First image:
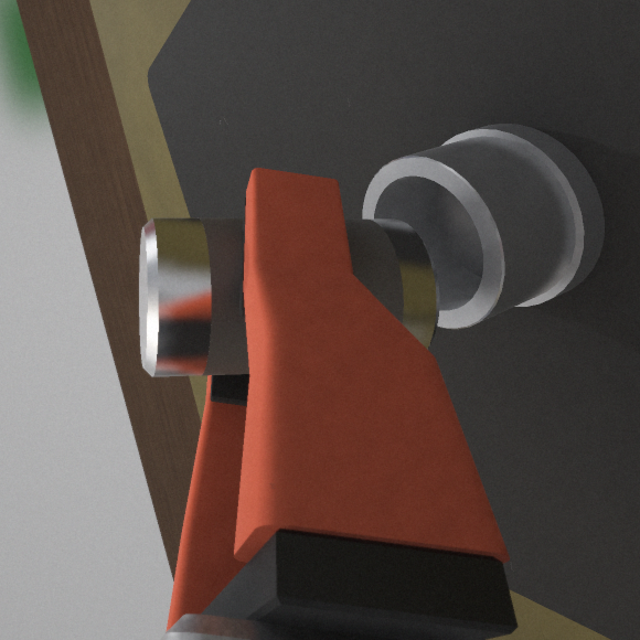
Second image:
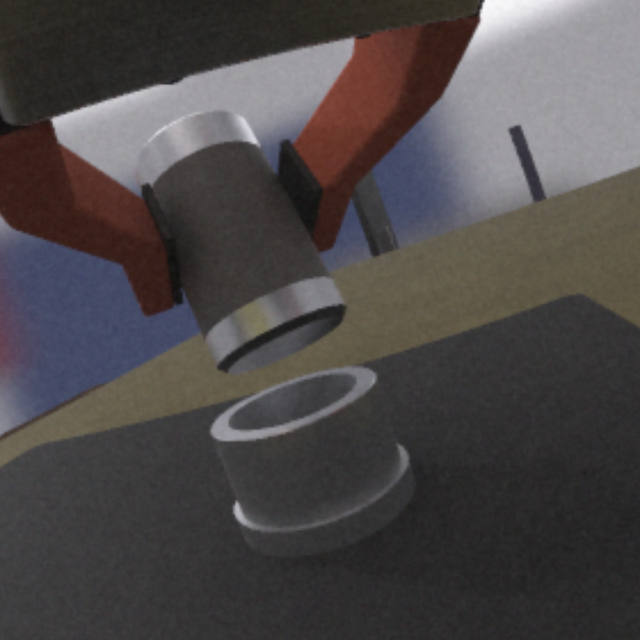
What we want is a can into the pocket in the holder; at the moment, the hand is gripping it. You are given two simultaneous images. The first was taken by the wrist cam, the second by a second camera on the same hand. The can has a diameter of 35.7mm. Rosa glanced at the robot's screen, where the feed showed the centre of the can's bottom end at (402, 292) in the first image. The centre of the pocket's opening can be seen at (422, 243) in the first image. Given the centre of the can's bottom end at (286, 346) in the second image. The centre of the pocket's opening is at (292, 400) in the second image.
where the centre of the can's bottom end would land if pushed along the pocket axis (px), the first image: (451, 273)
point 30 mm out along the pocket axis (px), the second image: (255, 296)
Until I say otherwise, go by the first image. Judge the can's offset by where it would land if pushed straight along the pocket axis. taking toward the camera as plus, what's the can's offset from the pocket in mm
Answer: +4.8 mm
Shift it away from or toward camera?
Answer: Away
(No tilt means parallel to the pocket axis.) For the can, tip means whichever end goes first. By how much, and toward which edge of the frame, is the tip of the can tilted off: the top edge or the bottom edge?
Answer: 18.5° toward the bottom edge
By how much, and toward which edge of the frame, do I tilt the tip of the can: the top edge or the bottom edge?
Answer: 18.5° toward the top edge
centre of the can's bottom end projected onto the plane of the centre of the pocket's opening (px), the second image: (307, 406)
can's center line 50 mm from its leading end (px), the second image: (207, 184)
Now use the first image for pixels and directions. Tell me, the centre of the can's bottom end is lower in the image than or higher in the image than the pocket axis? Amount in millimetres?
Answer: lower, 9.5 mm
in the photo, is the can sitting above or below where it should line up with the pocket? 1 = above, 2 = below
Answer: 2
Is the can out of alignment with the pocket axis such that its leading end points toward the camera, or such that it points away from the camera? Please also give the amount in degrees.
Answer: toward, 9.1°
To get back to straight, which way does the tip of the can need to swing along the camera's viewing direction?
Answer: Away from the camera
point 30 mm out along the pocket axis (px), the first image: (331, 276)
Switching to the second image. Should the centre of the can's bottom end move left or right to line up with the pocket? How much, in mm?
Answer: left, 3.2 mm
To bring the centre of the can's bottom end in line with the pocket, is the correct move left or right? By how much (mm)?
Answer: left, 3.2 mm
